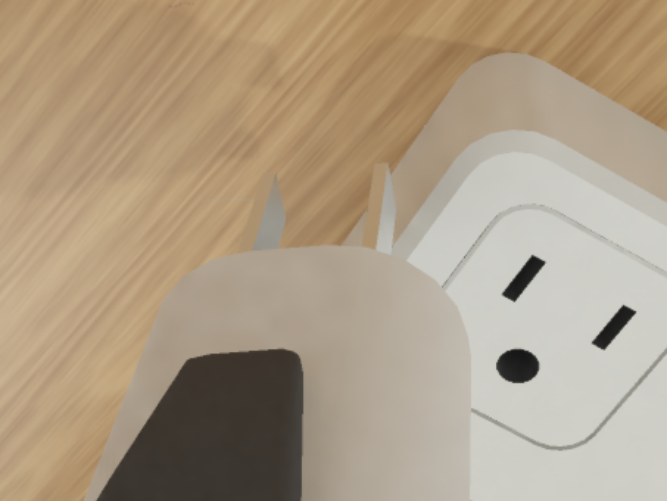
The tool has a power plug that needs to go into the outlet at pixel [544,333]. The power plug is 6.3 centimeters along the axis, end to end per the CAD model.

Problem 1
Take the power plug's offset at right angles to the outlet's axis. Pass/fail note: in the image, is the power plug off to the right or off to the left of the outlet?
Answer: Off to the left
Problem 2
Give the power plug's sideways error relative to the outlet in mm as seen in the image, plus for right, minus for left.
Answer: -24.6 mm
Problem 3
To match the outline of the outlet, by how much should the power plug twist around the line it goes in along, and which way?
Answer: Clockwise, 39°.
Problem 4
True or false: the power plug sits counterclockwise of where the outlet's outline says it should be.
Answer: True.
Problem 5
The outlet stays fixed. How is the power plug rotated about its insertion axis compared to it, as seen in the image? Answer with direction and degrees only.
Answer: counterclockwise 39 degrees
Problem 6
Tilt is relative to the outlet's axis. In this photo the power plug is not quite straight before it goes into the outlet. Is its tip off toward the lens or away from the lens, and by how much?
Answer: Toward the lens, 2°
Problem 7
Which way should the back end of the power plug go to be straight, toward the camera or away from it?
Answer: Toward the camera, by 2°.
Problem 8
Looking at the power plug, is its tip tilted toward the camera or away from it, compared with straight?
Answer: toward
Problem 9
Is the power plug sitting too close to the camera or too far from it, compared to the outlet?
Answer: Too close
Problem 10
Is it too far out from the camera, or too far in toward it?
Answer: Too far in toward the camera, 14.5 mm.
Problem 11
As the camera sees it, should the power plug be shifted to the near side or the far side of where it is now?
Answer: the far side
